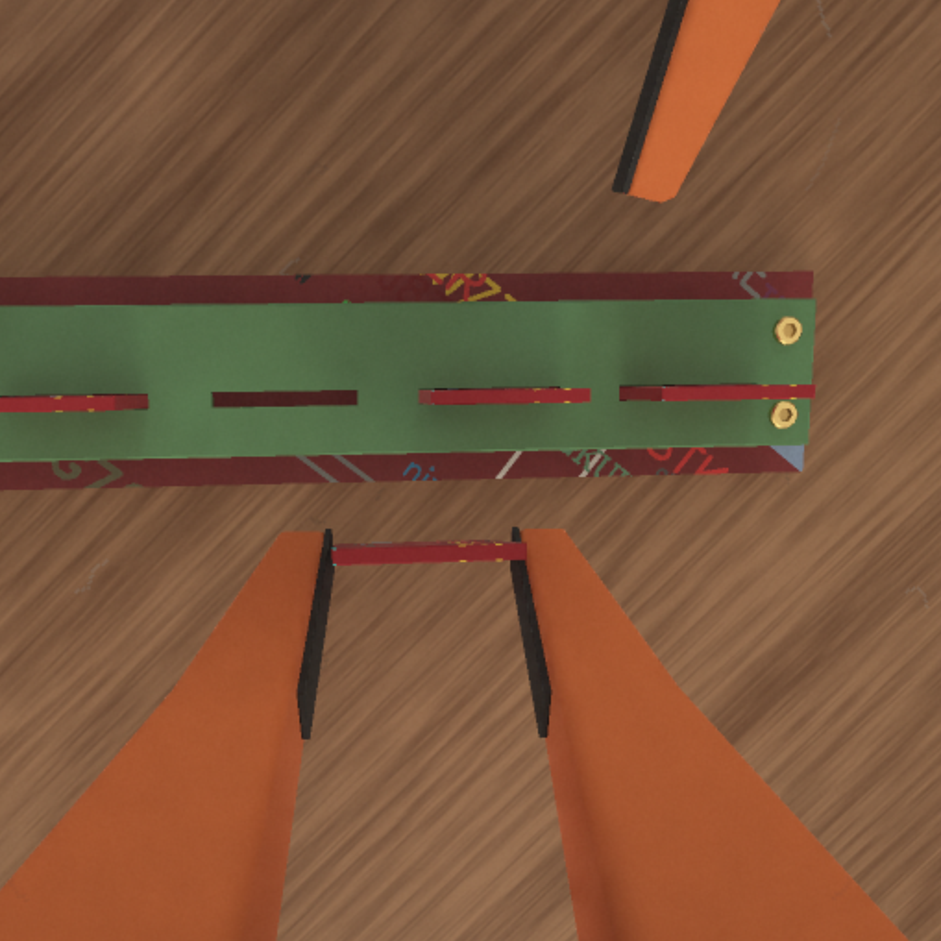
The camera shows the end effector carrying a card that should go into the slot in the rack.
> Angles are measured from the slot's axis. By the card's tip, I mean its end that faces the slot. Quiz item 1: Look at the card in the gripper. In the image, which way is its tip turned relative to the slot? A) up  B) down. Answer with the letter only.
B

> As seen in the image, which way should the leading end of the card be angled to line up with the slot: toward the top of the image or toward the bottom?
top
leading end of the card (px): (410, 548)

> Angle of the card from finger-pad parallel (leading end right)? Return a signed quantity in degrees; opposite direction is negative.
-5.2
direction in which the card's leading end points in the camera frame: [-0.07, 0.02, 1.00]

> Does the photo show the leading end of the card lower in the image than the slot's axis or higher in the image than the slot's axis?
lower

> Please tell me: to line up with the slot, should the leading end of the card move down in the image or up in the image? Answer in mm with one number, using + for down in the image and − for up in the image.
-23.7
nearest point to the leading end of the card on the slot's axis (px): (279, 399)

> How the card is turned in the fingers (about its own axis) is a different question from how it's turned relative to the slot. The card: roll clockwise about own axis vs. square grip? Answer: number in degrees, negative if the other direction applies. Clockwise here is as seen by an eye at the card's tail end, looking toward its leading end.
-0.9
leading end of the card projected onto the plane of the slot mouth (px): (405, 535)
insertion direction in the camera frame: [-0.07, -0.15, 0.99]

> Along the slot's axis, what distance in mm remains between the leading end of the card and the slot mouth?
Can't tell exactly from nearly end-on: probably 0 to 15 mm. A look from the side would settle it.
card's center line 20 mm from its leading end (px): (421, 551)
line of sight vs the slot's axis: 4.3°
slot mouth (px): (284, 398)
